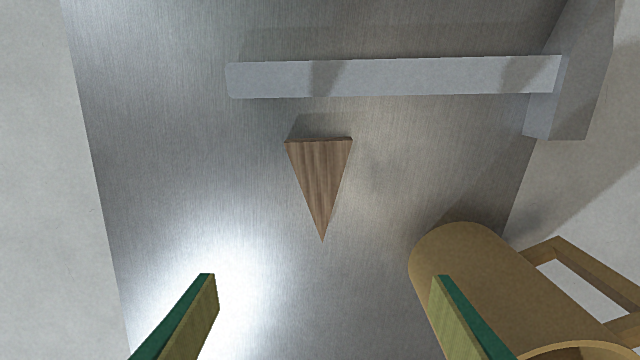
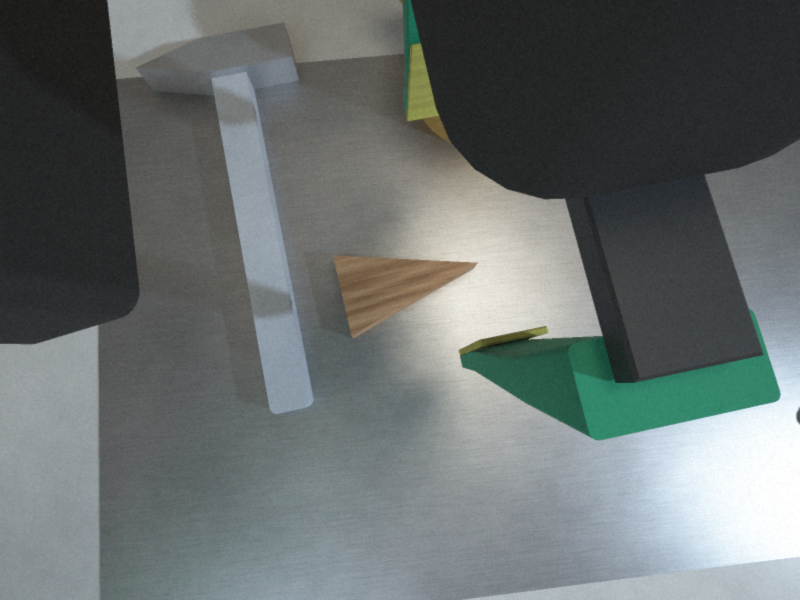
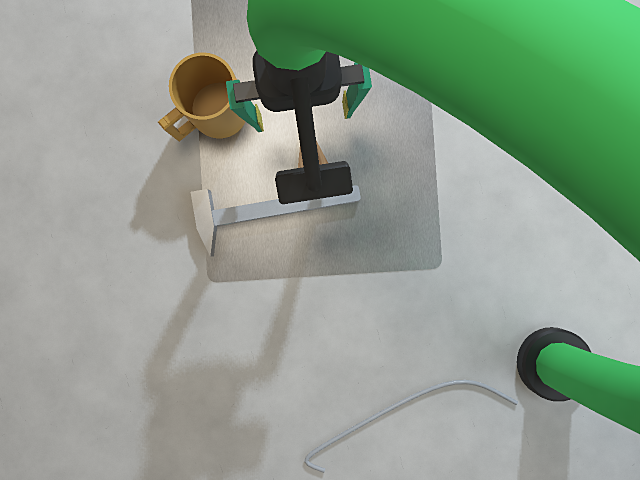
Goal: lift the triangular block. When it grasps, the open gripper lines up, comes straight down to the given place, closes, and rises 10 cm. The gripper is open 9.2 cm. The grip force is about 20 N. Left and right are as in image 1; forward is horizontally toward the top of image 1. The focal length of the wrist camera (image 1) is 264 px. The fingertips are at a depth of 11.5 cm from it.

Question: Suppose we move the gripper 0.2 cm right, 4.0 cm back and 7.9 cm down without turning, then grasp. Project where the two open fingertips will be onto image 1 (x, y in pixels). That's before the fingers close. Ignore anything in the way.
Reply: (265, 258) and (385, 259)

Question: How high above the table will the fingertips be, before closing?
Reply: 0.6 cm

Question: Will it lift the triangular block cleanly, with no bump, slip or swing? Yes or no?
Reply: No
